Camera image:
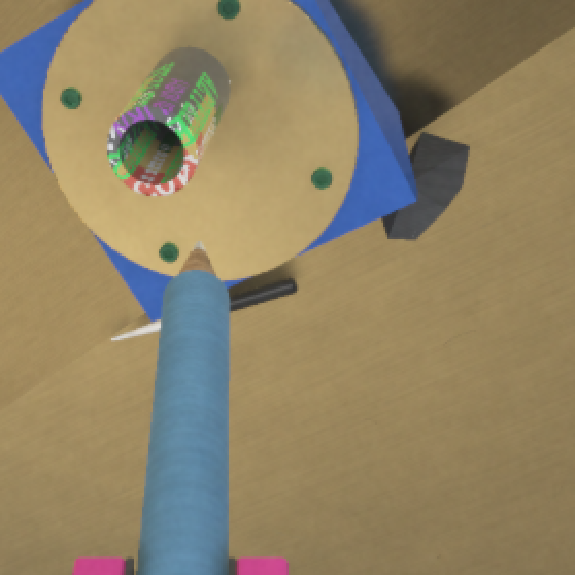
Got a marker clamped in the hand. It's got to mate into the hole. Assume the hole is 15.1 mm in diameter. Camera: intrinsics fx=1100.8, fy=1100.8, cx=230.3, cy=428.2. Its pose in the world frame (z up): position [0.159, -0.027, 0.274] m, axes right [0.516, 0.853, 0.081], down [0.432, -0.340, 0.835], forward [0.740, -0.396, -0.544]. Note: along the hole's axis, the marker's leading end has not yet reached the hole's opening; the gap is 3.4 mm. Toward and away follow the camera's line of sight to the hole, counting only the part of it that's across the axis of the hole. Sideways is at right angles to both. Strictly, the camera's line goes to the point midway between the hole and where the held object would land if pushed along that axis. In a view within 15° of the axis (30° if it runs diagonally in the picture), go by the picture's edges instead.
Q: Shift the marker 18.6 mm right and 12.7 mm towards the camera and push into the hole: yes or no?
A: No. That move goes the wrong way. Swing the marker's tail end 9.0° left, pivoting on its leading end. Move the marker 18.6 mm left and 12.7 mm towards the camera. Then guide it straight in.
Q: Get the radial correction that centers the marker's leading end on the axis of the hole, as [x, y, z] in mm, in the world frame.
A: [-20.2, 0.4, -9.9]
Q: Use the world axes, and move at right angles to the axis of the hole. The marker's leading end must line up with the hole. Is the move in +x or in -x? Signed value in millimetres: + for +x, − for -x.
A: -20.2
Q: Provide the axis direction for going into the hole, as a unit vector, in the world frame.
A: [0.44, 0.00, -0.90]
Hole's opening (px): (151, 152)
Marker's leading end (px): (199, 243)
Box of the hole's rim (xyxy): [118, 119, 184, 185]
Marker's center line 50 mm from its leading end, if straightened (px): (152, 354)
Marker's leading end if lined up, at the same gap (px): (148, 158)
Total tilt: 9.2°
